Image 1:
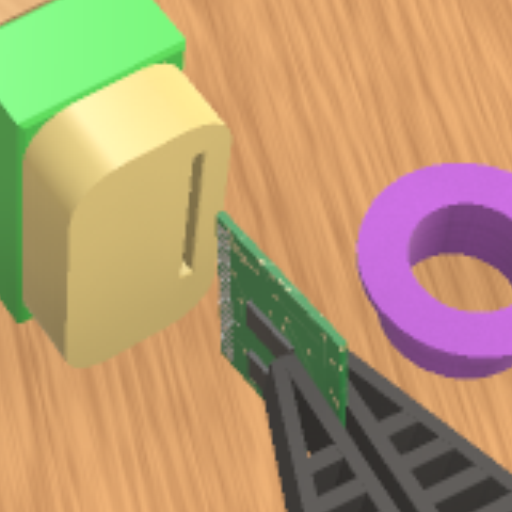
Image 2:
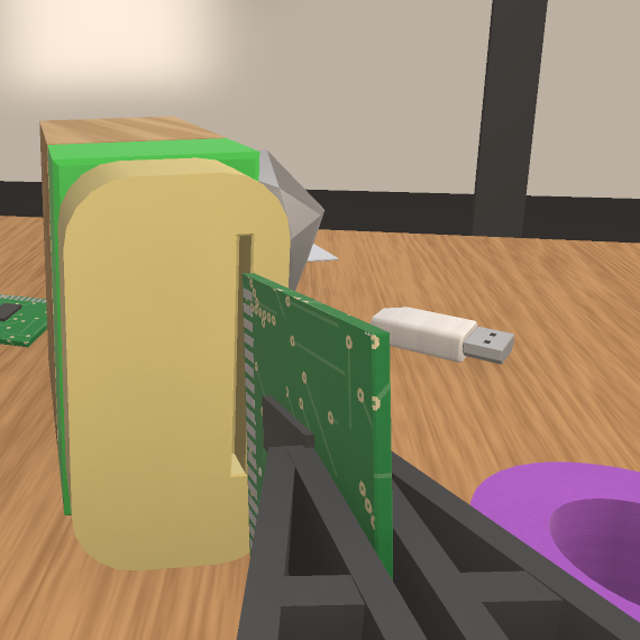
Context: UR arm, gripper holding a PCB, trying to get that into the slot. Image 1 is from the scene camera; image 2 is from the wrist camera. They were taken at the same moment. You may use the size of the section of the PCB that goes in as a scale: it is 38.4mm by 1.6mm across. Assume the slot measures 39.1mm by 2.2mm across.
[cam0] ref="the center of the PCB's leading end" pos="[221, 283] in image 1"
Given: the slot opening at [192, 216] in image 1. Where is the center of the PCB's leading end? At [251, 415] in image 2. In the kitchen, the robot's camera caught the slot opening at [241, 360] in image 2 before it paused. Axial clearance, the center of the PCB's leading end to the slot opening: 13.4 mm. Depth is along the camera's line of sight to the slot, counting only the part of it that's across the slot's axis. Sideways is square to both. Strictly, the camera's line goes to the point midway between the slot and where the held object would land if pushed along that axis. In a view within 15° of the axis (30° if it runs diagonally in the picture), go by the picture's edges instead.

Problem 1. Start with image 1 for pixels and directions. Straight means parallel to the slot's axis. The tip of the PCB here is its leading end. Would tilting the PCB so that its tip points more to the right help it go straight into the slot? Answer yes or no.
yes
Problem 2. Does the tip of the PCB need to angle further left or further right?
Further right
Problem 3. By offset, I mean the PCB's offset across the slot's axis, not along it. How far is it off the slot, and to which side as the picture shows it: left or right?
3 mm to the left
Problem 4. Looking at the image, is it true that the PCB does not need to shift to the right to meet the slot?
No
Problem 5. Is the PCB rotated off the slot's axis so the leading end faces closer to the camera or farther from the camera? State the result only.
Farther
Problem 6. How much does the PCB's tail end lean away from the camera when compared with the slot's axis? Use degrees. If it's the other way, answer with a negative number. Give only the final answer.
-9
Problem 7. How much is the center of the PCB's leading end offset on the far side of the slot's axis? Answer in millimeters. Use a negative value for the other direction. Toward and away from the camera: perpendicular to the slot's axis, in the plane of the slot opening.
1
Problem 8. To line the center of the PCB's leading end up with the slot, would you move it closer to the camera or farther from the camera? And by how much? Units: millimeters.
Closer, 1 mm
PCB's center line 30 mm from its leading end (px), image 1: [323, 394]
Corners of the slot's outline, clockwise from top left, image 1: [194, 157], [204, 152], [191, 271], [181, 277]
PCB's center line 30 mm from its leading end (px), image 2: [355, 525]
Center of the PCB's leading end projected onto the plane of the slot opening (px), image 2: [223, 371]
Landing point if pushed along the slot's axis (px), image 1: [179, 229]
